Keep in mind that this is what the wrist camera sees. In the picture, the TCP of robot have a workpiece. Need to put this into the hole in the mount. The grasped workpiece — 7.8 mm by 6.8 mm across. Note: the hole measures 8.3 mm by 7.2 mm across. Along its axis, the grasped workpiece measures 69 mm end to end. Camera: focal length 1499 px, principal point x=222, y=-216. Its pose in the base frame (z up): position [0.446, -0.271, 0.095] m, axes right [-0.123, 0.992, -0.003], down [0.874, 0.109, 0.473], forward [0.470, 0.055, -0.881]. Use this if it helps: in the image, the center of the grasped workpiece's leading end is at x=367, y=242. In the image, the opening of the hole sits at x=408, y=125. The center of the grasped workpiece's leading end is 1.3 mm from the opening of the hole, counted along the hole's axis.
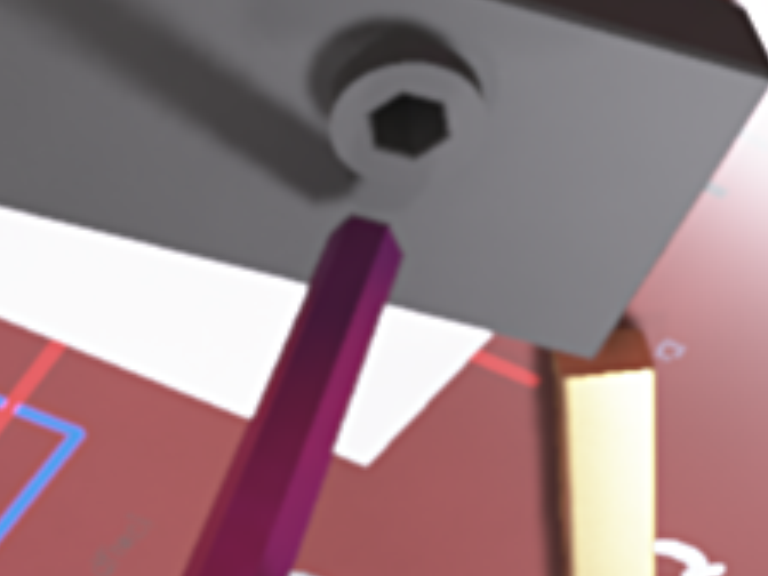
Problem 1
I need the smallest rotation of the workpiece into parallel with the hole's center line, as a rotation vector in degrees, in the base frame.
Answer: [-20, 4, 0]
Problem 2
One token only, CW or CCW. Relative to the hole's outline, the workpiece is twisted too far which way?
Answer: CCW
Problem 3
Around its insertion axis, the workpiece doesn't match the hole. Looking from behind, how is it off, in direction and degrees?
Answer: Counter-clockwise by 16°
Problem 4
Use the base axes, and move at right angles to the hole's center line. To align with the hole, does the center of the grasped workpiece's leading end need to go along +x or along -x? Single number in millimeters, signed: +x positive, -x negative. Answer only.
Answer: -14.4
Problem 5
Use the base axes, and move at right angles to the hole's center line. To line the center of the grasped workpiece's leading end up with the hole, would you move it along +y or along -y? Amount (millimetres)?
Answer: +y, 1.7 mm
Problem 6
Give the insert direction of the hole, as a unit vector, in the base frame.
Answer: [0.00, 0.00, -1.00]
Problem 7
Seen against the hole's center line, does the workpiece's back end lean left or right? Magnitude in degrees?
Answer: Left, 18°
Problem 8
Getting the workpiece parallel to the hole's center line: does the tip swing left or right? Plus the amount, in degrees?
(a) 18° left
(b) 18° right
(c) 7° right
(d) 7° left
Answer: a
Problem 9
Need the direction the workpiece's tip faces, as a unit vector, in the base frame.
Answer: [0.06, 0.34, -0.94]
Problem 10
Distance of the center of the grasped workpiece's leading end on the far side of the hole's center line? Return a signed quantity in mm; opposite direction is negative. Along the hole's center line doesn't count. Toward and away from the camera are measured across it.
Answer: 13.4
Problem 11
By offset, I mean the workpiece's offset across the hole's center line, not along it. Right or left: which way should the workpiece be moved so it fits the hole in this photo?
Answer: right
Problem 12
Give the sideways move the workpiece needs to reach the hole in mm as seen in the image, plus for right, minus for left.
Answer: +5.5 mm
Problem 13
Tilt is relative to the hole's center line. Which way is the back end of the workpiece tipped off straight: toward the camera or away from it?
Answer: The back end is tipped toward the camera.
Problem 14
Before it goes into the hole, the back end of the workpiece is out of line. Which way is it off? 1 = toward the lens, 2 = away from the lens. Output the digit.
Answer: 1
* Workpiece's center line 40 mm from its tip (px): x=241, y=563
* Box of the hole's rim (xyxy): [369, 94, 447, 156]
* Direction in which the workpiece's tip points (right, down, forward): [0.33, -0.35, 0.88]
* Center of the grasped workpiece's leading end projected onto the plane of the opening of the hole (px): x=366, y=233
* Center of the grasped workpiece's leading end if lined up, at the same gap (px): x=409, y=134
